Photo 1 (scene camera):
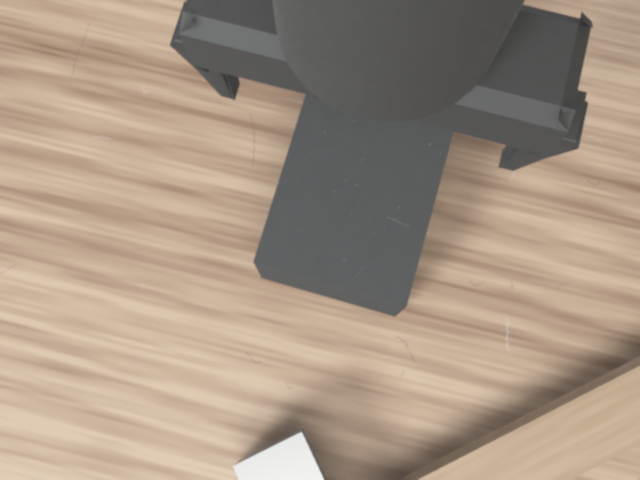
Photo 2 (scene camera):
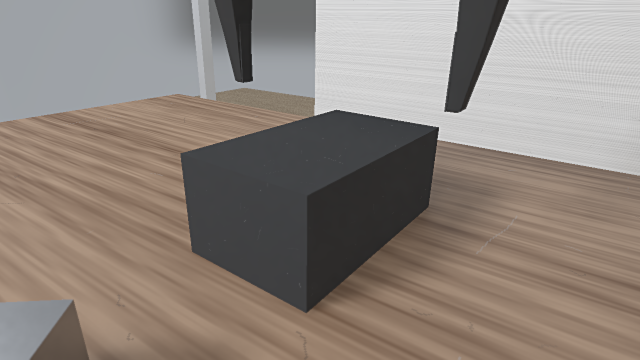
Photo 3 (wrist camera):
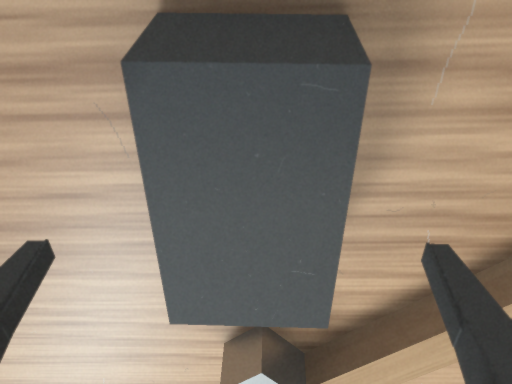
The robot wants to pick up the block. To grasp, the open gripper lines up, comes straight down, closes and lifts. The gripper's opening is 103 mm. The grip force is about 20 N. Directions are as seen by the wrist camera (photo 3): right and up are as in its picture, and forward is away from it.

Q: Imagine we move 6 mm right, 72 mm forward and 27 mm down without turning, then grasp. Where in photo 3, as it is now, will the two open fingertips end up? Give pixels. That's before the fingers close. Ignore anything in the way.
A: (140, 287) and (374, 289)

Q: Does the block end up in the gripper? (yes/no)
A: no
